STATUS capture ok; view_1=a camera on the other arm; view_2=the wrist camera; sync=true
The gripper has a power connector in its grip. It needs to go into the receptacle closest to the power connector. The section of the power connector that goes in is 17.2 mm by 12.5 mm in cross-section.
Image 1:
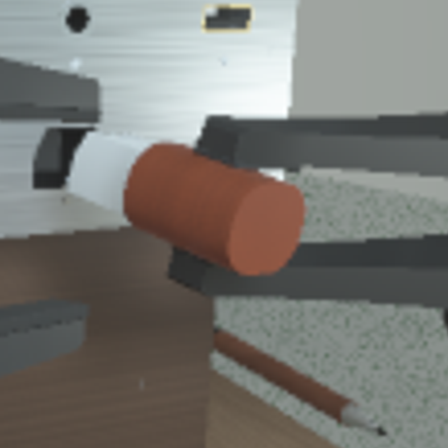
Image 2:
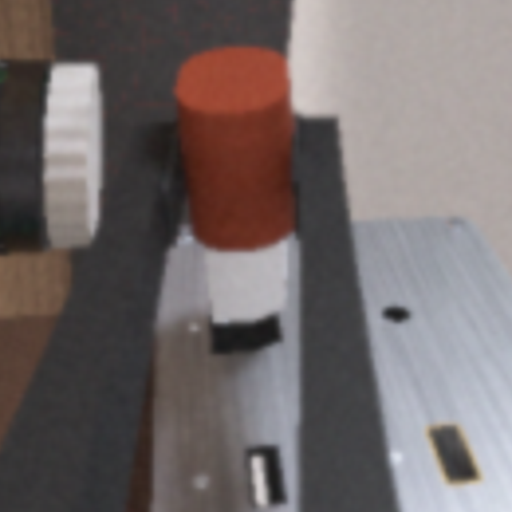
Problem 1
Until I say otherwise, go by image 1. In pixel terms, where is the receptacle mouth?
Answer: (69, 157)
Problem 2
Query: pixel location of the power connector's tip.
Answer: (102, 161)
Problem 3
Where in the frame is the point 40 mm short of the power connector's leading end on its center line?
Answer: (253, 223)
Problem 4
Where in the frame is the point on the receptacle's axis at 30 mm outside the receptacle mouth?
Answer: (156, 186)
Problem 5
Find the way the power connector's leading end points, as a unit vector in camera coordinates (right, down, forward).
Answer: [-0.65, -0.25, 0.72]
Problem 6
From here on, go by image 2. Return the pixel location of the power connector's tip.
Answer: (251, 287)
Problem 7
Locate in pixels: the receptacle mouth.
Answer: (245, 324)
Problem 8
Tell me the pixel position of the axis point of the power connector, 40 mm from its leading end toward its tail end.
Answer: (235, 96)
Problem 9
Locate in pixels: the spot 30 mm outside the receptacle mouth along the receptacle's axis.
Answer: (250, 176)
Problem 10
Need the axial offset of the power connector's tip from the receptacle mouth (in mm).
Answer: 9.0 mm
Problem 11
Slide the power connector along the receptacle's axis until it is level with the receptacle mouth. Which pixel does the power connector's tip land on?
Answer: (250, 330)
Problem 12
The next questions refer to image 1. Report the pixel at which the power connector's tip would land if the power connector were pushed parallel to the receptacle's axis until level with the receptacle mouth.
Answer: (77, 153)
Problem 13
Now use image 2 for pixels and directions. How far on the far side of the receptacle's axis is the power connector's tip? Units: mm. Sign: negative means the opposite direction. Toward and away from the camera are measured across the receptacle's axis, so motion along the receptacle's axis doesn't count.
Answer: -1.9
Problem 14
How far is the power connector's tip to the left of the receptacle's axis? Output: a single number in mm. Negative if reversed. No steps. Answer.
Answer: -1.0
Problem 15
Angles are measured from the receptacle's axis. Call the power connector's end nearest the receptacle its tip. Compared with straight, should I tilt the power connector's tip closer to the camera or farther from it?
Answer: Closer to the camera.
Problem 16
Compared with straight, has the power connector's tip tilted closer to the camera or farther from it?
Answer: Farther from the camera.
